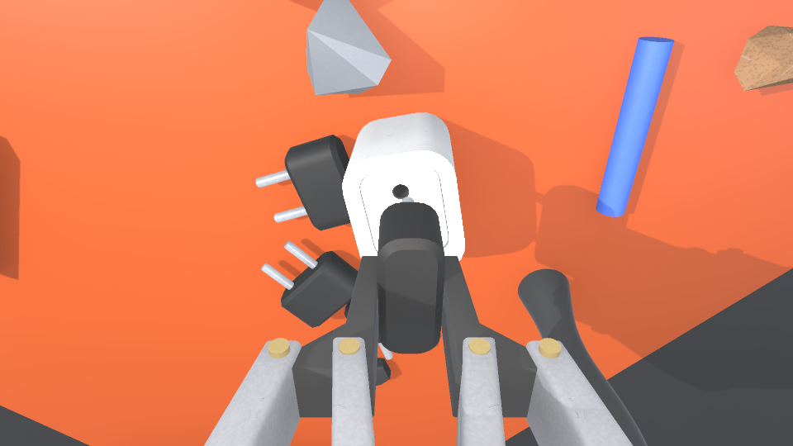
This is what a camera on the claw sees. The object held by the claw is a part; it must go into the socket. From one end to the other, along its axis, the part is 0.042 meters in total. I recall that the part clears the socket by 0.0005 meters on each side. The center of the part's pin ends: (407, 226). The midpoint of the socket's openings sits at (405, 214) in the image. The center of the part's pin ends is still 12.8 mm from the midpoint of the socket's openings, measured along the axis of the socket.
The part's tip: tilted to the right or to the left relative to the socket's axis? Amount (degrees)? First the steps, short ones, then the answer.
Tip at (407, 226)
30 mm back along its center line: (409, 278)
If it were straight, that would be at (404, 279)
The difference has a component of 4.6 px to the right
At about 3.44 px/mm, that's 4.6 / 3.44 = 1.3 mm
Its tail end leans asin(1.3 / 30) = 2° that way, so its tip points to the left
=> left, 2 degrees
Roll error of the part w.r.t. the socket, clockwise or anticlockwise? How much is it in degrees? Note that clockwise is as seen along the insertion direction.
clockwise, 11 degrees
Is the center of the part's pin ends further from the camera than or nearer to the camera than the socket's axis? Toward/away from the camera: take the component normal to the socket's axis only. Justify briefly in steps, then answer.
Tip at (407, 226), socket at (405, 214)
Gap along the axis ≈ 12.8 mm
Pushed straight in, it lands at (408, 208)
Its miss has a component of 6.0 px nearer to the camera
Scale that way ≈ 2.35 px/mm
Offset = 6.0 / 2.35 = 2.6 mm
=> nearer
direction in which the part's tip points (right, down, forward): [0.00, -0.50, 0.87]
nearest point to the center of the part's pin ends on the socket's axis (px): (404, 232)
